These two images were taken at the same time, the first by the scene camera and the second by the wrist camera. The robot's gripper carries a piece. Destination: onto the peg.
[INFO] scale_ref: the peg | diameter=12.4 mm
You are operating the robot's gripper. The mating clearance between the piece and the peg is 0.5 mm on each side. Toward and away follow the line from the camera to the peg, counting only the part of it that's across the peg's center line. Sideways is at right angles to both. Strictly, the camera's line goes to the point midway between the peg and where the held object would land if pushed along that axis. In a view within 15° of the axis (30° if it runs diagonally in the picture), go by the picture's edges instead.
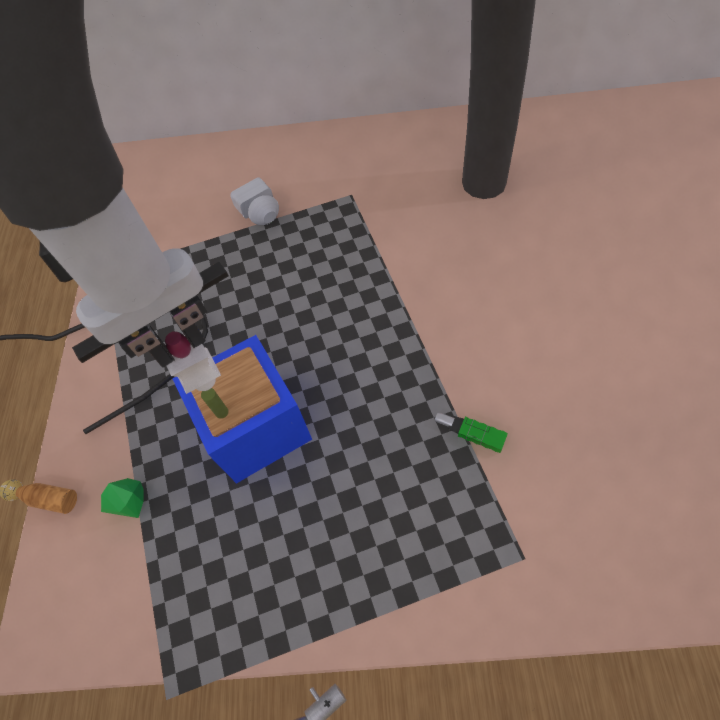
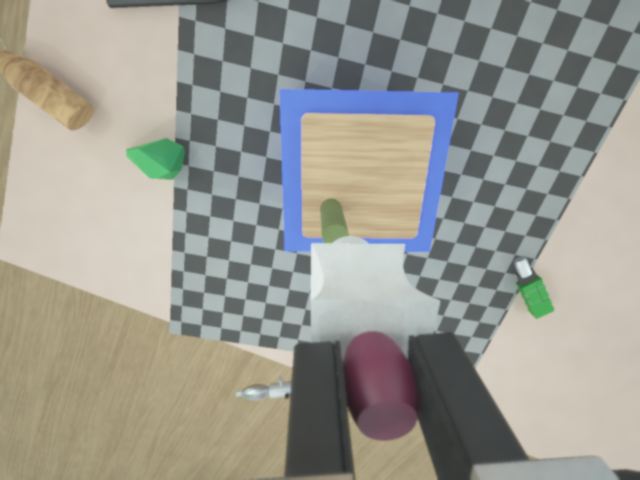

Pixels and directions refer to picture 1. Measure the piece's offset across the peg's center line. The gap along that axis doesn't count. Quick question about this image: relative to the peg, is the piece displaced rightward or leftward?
It's displaced rightward.
